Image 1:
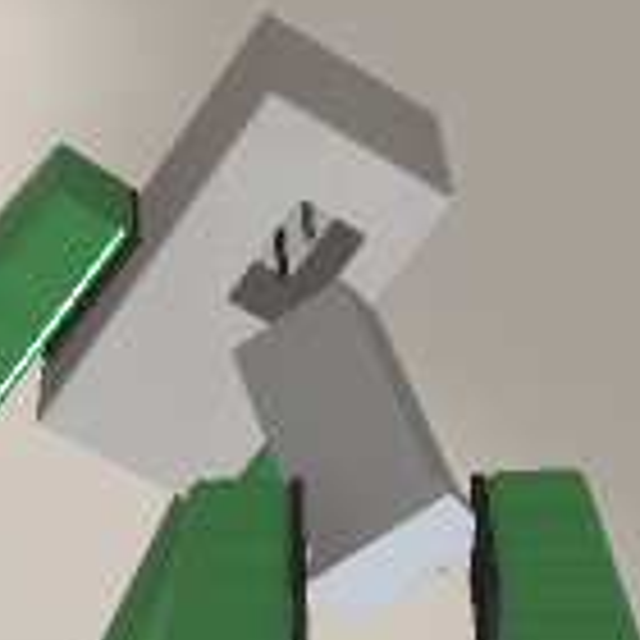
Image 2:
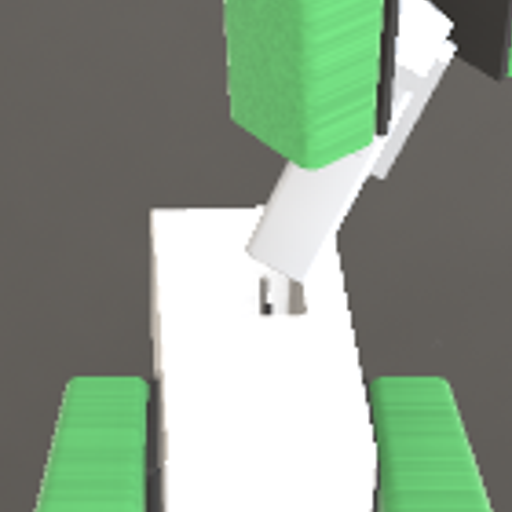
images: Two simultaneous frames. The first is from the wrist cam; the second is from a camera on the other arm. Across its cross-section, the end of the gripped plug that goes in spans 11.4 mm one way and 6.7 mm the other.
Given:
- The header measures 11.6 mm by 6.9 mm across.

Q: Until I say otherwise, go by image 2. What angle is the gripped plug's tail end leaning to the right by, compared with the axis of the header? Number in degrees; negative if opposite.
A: 21

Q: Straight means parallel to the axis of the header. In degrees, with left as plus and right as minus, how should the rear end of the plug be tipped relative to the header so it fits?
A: +21°

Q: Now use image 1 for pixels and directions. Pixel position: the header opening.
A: (296, 268)

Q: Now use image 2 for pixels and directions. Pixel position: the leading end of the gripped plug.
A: (290, 240)

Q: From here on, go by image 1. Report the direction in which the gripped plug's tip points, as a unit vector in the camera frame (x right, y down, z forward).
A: [-0.29, -0.72, 0.63]

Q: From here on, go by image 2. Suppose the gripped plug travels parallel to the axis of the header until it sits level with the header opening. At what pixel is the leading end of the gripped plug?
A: (288, 291)

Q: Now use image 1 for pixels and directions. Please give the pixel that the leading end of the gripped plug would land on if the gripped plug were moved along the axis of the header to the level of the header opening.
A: (302, 296)

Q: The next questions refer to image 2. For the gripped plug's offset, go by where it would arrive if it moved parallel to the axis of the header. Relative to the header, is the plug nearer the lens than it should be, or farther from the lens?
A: Nearer

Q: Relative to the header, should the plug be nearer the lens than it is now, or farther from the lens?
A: Farther

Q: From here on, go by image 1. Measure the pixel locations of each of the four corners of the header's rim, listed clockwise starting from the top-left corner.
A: (299, 196), (368, 236), (292, 336), (225, 299)

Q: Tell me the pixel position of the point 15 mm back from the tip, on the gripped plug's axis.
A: (360, 462)

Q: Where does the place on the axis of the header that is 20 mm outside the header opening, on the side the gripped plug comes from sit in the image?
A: (304, 394)

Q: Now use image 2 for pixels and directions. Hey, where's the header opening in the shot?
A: (266, 279)

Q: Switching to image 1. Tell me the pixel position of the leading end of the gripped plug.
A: (305, 332)

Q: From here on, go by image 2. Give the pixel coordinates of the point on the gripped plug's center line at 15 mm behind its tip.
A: (356, 117)

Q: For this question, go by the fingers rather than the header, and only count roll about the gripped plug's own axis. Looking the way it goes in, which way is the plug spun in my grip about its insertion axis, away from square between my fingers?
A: Counterclockwise

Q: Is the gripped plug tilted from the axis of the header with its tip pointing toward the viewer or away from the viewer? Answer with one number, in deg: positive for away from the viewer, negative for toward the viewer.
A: 1

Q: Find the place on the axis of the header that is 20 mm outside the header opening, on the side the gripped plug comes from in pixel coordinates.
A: (273, 103)

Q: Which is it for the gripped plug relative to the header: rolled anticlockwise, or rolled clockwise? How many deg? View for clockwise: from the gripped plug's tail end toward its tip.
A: 23° clockwise

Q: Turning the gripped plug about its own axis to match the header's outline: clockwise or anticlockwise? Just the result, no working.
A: anticlockwise
